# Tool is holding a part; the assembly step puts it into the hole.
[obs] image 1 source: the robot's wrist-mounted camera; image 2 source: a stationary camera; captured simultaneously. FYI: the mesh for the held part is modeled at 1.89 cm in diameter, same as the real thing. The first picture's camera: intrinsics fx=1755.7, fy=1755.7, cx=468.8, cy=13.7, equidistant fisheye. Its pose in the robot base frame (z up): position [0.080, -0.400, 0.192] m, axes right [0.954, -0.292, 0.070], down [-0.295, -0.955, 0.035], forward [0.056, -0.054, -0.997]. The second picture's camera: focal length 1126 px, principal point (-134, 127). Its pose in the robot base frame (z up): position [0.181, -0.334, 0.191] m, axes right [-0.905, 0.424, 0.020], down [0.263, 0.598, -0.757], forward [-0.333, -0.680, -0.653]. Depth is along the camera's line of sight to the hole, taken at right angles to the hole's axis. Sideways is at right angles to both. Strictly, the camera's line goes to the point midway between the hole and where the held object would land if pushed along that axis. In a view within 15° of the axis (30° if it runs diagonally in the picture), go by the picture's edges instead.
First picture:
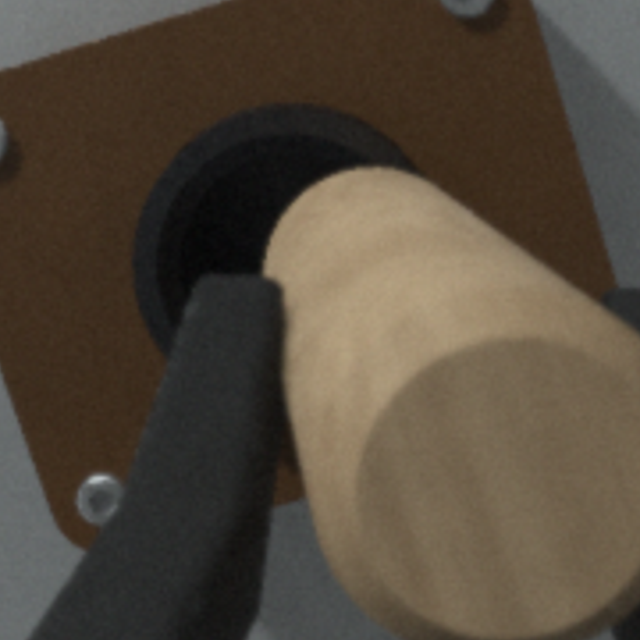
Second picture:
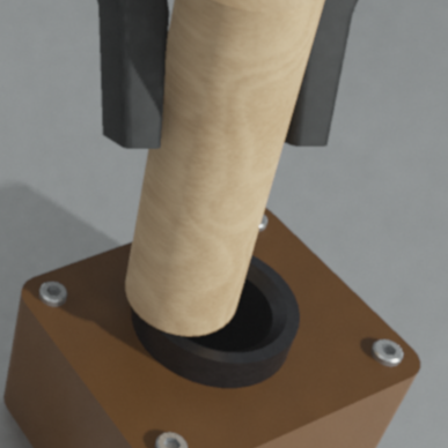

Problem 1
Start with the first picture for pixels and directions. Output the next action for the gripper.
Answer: Tilt the part's back end 4.4° left and 2.2° down in the image, pivoting on its tip. Shift the part 7.2 mm left. Then push it straight in.

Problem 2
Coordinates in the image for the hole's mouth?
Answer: (289, 267)

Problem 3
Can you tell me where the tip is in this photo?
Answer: (371, 273)

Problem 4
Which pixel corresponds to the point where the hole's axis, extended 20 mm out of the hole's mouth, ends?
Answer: (281, 313)

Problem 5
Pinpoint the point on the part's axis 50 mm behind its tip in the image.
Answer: (448, 392)

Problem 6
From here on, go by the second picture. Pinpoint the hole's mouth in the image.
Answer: (218, 299)

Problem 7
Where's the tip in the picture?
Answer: (179, 298)

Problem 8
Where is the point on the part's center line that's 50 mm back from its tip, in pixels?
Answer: (227, 84)

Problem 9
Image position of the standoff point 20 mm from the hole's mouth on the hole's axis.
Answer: (245, 219)

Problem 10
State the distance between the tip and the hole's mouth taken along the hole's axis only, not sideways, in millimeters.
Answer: 0.8 mm

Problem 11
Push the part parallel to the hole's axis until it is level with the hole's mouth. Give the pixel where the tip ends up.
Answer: (178, 301)

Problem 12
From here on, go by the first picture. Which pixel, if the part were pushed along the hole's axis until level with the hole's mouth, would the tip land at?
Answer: (371, 271)
